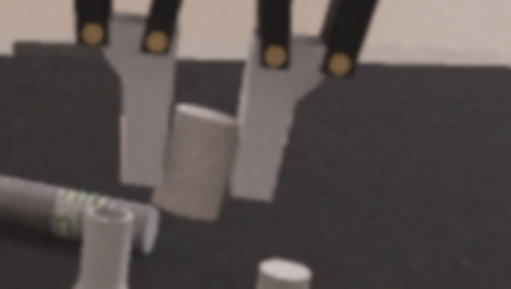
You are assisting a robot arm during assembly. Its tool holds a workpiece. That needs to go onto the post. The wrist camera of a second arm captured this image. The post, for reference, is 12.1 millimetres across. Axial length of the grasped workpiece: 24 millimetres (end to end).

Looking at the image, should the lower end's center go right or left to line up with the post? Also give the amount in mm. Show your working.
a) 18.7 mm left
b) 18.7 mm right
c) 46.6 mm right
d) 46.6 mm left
Lower end at (184, 208), post at (110, 213)
Gap along the axis ≈ 5.0 mm
Pushed straight on, it lands at (181, 226)
Its miss has a component of 72.9 px right
Scale that way ≈ 3.9 px/mm
Offset = 72.9 / 3.9 = 18.7 mm
So: a
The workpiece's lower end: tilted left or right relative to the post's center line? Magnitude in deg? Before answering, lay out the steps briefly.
Lower end at (184, 208)
20 mm back along its center line: (205, 132)
If it were straight, that would be at (194, 131)
The difference has a component of 10.7 px right
At about 4.03 px/mm, that's 10.7 / 4.03 = 2.7 mm
Its upper end leans asin(2.7 / 20) = 8° that way, so its lower end points left
So: 8 degrees left
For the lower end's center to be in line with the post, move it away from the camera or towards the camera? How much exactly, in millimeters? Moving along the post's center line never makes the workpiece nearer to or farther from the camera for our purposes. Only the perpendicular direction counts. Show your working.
Lower end at (184, 208), post at (110, 213)
Gap along the axis ≈ 5.0 mm
Pushed straight on, it lands at (181, 226)
Its miss has a component of 4.5 px towards the camera
Scale that way ≈ 1.24 px/mm
Offset = 4.5 / 1.24 = 3.6 mm
So: 3.6 mm away
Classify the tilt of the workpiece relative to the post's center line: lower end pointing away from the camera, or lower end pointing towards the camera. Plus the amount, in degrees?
5 degrees towards
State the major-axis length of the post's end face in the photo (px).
46
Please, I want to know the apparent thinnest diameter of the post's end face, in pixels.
15
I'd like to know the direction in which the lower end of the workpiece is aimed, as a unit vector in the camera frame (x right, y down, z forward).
[-0.25, 0.93, 0.28]
